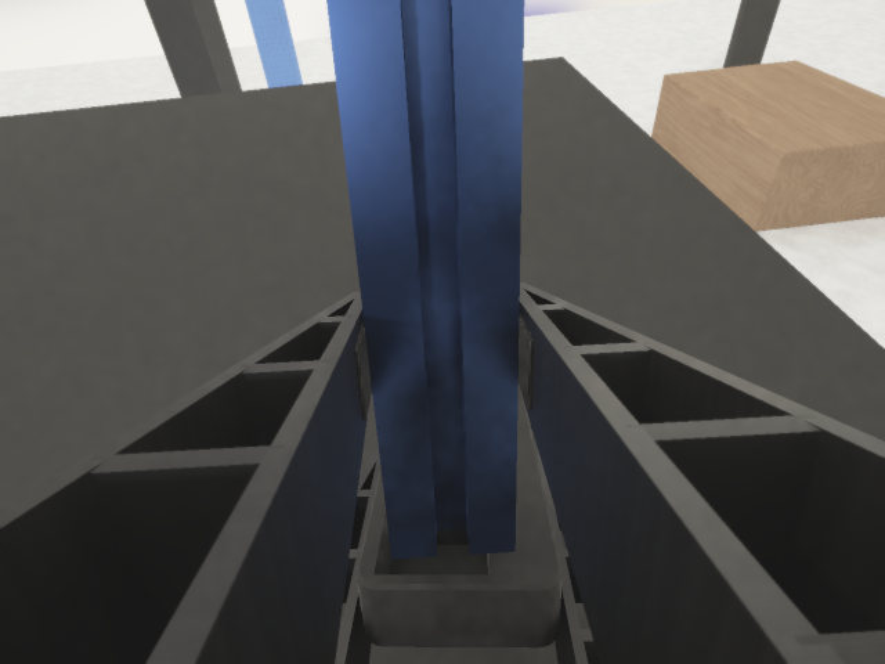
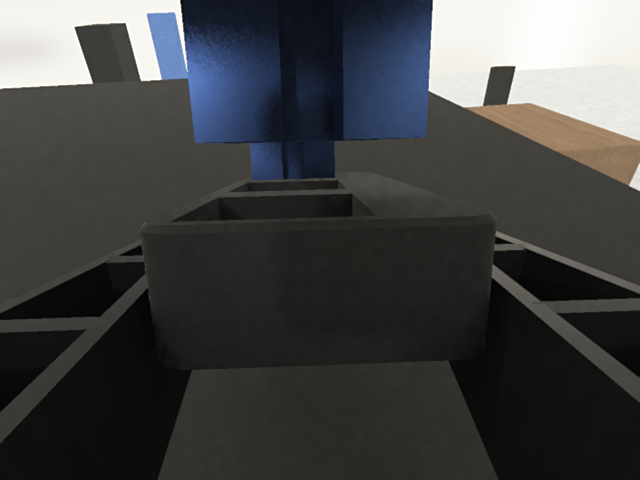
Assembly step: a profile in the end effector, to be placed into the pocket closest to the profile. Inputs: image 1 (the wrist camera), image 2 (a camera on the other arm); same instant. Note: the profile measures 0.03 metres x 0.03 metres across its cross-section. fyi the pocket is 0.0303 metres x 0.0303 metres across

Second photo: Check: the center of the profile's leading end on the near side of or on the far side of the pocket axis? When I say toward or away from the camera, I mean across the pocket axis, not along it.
Near side
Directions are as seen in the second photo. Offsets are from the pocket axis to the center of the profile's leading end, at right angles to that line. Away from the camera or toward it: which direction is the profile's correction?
Away from the camera.
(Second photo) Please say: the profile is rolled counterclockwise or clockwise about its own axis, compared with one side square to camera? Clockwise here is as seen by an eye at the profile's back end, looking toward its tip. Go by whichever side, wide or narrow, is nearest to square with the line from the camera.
Counterclockwise
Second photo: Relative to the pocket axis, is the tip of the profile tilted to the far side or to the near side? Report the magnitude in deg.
Far side, 1°
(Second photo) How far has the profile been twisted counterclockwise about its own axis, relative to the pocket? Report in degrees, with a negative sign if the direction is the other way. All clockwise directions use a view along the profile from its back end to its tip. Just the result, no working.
4
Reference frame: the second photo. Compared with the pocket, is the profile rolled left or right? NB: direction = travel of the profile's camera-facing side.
Right
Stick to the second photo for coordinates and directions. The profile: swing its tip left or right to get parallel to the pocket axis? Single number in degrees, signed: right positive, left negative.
0
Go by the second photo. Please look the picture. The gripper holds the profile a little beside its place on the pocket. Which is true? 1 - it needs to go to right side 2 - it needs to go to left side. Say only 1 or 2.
2
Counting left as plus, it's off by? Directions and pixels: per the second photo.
-4.9 mm
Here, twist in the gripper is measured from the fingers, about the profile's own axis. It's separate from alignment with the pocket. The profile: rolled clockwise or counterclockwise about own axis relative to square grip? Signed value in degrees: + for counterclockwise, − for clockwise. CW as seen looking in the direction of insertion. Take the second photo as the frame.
0
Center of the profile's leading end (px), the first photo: [450, 511]
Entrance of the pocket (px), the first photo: [434, 531]
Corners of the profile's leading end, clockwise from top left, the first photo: [397, 478], [498, 472], [515, 551], [391, 559]
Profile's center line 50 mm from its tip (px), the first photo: [441, 342]
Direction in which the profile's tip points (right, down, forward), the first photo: [0.05, 0.91, 0.41]
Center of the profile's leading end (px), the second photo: [305, 141]
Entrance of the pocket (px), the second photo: [280, 204]
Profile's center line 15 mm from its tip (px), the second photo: [302, 42]
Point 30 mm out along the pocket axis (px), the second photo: [271, 25]
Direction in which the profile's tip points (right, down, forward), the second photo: [0.02, 0.96, 0.26]
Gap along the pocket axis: 11.2 mm
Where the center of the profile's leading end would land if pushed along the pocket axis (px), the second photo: [308, 207]
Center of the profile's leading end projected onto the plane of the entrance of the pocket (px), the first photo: [452, 543]
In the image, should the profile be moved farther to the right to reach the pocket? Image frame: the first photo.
No
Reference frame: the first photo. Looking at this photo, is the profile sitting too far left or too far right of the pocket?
It's sitting too far right.
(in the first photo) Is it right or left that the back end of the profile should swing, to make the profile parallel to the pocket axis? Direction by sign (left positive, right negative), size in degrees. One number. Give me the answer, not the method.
0
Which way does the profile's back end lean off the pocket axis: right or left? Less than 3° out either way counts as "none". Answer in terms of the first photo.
none
